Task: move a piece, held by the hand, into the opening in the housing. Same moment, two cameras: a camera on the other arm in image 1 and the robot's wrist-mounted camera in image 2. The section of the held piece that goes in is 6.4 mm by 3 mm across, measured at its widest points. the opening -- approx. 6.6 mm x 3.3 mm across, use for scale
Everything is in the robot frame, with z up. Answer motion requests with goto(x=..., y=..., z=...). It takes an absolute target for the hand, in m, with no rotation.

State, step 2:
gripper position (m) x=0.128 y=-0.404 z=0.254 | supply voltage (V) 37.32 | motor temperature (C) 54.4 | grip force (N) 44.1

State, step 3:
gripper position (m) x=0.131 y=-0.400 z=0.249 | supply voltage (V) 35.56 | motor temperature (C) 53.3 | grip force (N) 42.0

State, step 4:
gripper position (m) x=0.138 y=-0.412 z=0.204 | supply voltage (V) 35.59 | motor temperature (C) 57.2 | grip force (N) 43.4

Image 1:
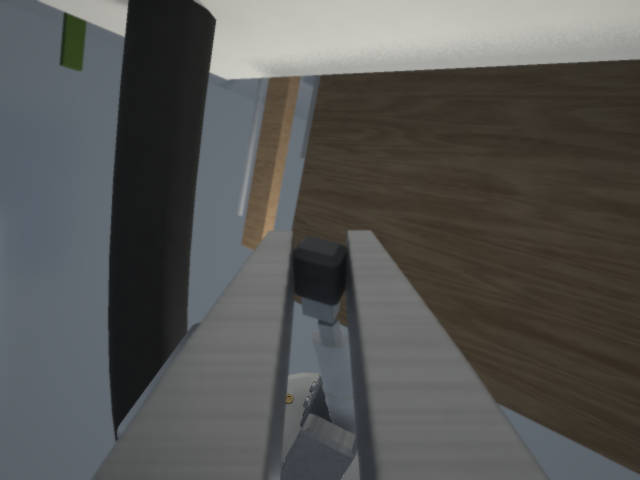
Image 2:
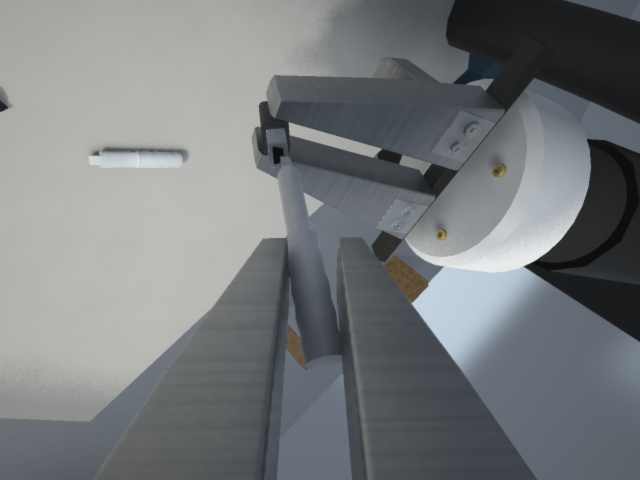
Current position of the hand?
x=0.138 y=-0.412 z=0.204

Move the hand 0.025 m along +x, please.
goto(x=0.163, y=-0.412, z=0.204)

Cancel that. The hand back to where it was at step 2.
goto(x=0.128, y=-0.404, z=0.254)

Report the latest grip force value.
43.4 N
